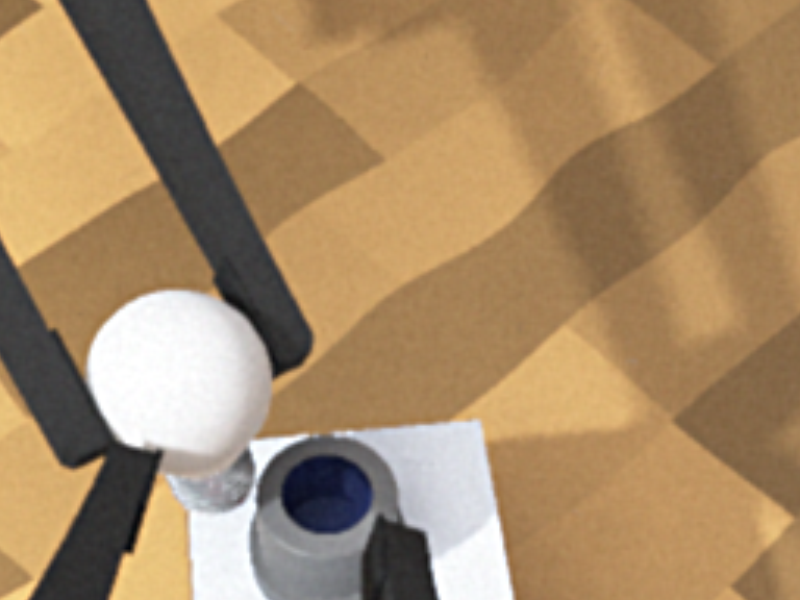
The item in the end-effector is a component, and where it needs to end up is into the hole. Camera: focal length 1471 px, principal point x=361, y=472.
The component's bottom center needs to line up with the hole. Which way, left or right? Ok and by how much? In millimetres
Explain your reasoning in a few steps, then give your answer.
Bottom at x=214, y=479, hole at x=326, y=494
Gap along the axis ≈ 3.7 mm
Pushed straight in, it lands at x=216, y=490
Its miss has a component of 109.7 px left
Scale that way ≈ 6.23 px/mm
Offset = 109.7 / 6.23 = 17.6 mm
Answer: right, 17.6 mm
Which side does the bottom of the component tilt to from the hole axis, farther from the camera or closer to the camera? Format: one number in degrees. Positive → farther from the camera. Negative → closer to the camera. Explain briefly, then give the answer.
Bottom at x=214, y=479
30 mm back along its center line: x=179, y=383
If it were straight, that would be at x=197, y=372
The difference has a component of 9.6 px closer to the camera
At about 5.85 px/mm, that's 9.6 / 5.85 = 1.6 mm
Its tail end leans asin(1.6 / 30) = 3° that way, so its bottom points farther from the camera
Answer: 3
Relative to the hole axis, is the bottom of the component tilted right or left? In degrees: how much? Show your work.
Bottom at x=214, y=479
30 mm back along its center line: x=179, y=383
If it were straight, that would be at x=197, y=372
The difference has a component of 19.0 px left
At about 7.13 px/mm, that's 19.0 / 7.13 = 2.7 mm
Its tail end leans asin(2.7 / 30) = 5° that way, so its bottom points right
Answer: right, 5°
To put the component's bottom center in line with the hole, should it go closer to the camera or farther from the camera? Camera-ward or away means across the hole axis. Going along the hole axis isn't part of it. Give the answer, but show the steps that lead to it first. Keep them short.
Bottom at x=214, y=479, hole at x=326, y=494
Gap along the axis ≈ 3.7 mm
Pushed straight in, it lands at x=216, y=490
Its miss has a component of 13.1 px farther from the camera
Scale that way ≈ 5.38 px/mm
Offset = 13.1 / 5.38 = 2.4 mm
Answer: closer
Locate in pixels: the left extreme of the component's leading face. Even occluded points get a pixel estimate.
x=172, y=484
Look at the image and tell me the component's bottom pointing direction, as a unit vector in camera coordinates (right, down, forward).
[0.07, 0.45, 0.89]
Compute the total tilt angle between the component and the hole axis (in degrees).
6°
